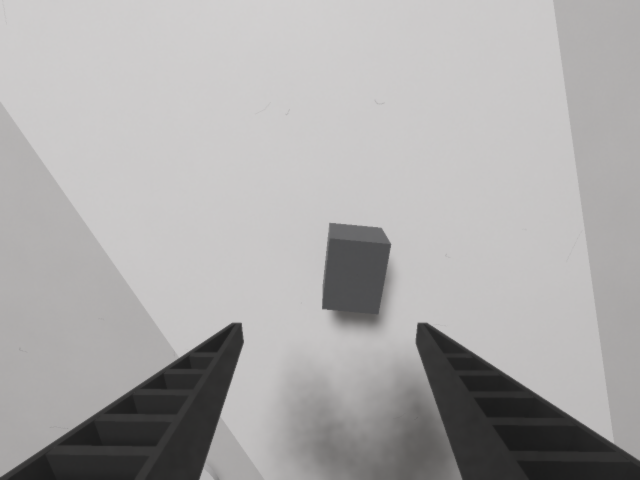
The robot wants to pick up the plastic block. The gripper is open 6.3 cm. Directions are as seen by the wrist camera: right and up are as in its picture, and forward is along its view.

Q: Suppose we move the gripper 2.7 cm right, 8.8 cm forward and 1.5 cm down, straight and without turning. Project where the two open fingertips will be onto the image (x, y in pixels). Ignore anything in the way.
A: (317, 312) and (413, 312)

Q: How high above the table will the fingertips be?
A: -1.4 cm

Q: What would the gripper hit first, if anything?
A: The table

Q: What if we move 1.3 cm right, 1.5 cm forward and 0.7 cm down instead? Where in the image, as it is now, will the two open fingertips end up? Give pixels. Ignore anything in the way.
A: (283, 338) and (436, 338)

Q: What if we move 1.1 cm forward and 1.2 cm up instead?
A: (250, 295) and (407, 294)
